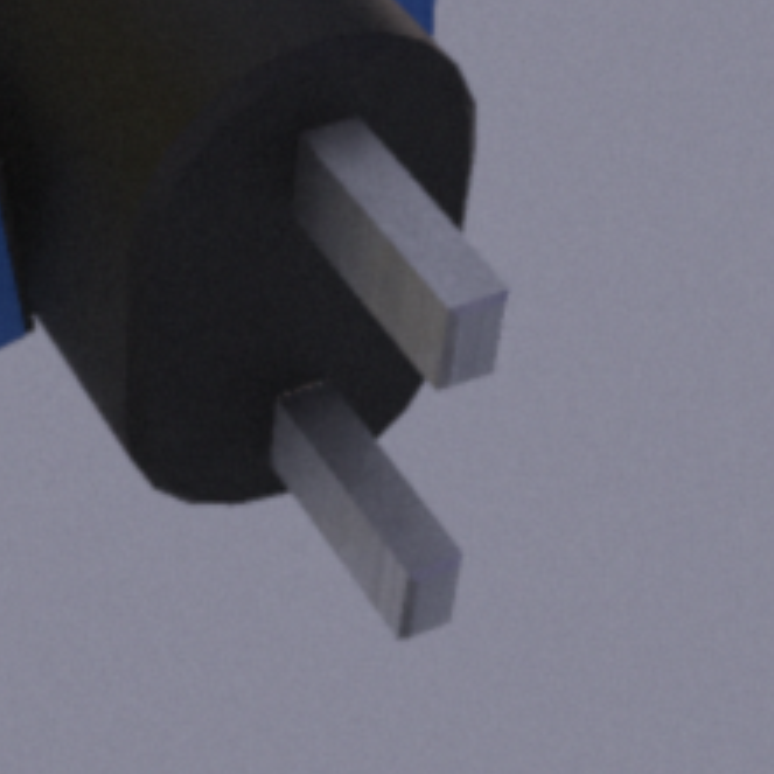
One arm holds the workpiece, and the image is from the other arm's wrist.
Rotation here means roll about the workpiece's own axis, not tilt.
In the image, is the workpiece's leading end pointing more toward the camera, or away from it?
Toward
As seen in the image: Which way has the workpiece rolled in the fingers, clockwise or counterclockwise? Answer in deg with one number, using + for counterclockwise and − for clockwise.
-11
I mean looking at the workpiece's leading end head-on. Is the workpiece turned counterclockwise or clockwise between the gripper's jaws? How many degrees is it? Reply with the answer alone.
11° clockwise
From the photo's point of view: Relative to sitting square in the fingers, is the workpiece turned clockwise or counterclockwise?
Clockwise
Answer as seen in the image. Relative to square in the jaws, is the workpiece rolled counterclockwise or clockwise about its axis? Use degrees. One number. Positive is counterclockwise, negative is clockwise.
-11
